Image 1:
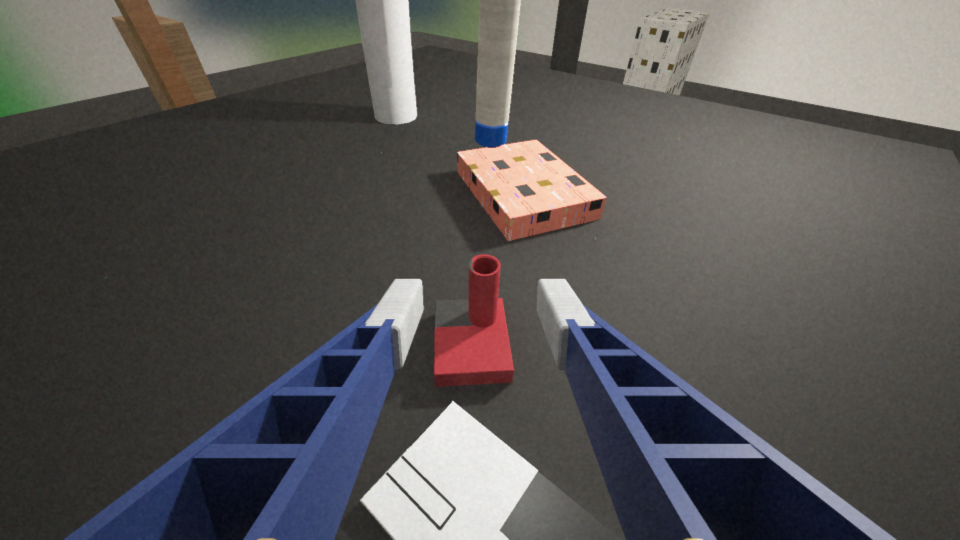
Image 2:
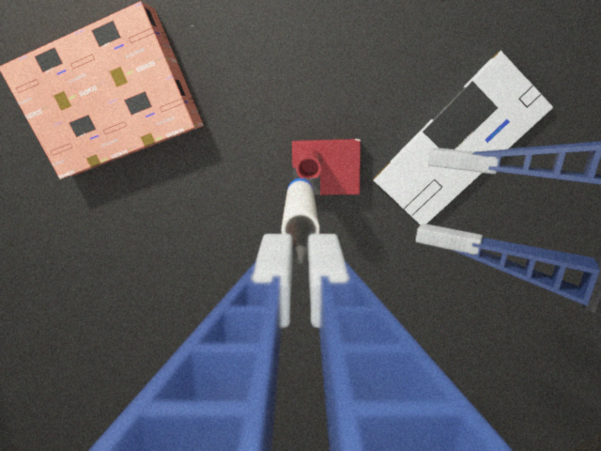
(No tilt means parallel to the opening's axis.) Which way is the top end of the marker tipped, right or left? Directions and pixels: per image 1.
It's tipped right.
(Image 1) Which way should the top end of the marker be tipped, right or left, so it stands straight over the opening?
It should be tipped left.
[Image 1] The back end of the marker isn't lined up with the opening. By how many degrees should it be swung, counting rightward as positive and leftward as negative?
-2°
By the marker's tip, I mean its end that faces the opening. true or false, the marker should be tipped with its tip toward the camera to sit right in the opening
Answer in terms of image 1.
true
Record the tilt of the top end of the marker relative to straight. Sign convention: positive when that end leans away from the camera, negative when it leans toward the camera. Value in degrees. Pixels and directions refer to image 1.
-4°
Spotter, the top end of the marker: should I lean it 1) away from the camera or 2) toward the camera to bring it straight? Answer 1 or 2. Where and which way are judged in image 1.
1
